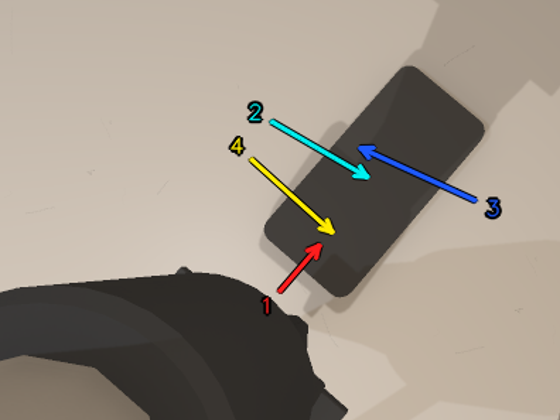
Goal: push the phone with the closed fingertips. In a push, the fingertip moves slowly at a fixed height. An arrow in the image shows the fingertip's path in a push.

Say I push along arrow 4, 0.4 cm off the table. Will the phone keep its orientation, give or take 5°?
No.
